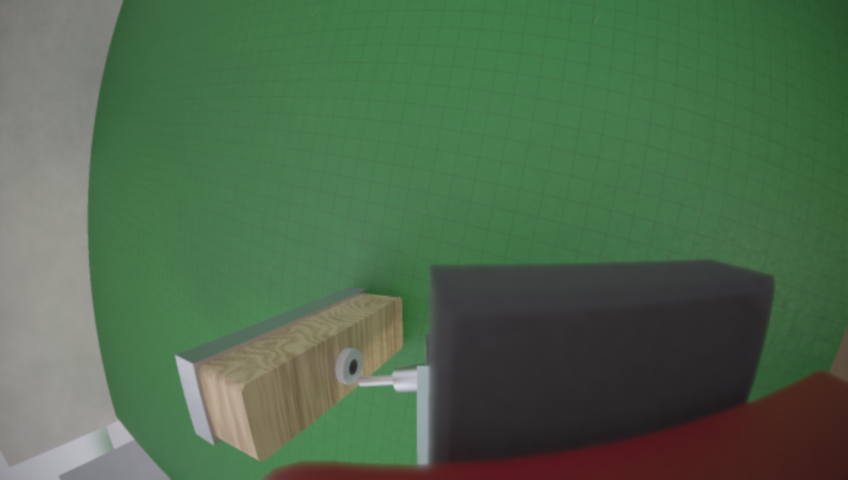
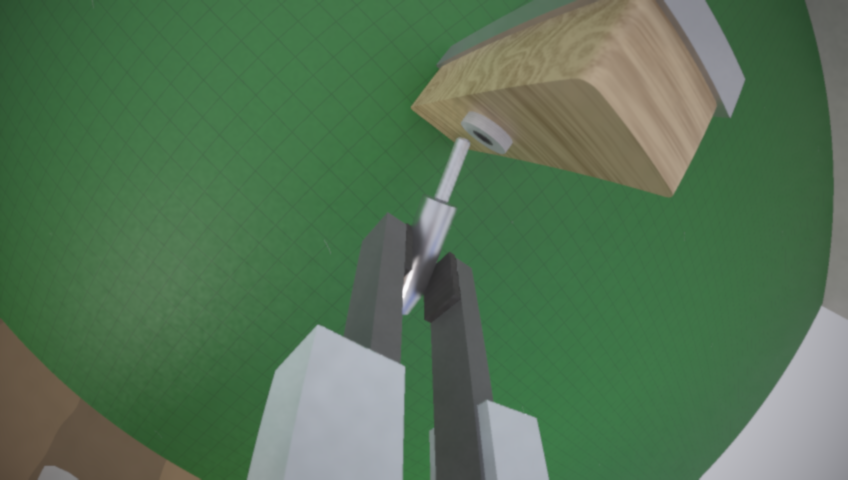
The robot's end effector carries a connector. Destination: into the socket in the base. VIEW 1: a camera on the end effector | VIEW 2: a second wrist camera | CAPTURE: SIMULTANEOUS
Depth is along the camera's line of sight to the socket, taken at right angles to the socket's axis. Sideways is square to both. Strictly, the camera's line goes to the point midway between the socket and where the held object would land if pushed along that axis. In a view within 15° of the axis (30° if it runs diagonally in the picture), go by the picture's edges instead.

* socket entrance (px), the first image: [353, 367]
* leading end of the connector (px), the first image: [360, 381]
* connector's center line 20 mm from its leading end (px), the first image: [404, 379]
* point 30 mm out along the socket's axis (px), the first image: [422, 381]
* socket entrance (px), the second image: [482, 138]
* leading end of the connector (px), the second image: [464, 139]
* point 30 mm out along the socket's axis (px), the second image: [420, 225]
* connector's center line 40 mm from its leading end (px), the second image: [412, 273]
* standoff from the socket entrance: 4.0 mm
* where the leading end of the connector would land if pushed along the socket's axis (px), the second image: [472, 127]
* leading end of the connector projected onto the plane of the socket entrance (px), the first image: [351, 379]
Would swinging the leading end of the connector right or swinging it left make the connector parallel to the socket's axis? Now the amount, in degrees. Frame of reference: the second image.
right, 15°
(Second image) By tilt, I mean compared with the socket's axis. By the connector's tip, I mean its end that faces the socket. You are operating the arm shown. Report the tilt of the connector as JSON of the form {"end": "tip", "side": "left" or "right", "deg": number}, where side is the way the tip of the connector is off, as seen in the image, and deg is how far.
{"end": "tip", "side": "left", "deg": 15}
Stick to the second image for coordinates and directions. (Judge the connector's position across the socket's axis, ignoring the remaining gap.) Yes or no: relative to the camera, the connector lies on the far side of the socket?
No
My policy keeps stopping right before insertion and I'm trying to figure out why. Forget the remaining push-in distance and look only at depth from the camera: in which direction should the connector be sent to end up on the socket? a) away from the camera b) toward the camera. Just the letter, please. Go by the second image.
a
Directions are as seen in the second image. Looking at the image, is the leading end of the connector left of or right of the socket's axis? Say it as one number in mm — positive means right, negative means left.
-4.0
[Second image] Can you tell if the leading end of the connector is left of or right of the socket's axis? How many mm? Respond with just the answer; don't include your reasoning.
left, 4.0 mm
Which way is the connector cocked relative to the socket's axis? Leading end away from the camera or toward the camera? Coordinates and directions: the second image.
toward
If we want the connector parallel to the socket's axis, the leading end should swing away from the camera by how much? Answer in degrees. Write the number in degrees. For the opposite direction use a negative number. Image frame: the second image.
6
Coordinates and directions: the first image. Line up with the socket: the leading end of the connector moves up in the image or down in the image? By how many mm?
up, 5.1 mm
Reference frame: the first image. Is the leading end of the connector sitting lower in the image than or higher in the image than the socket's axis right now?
lower
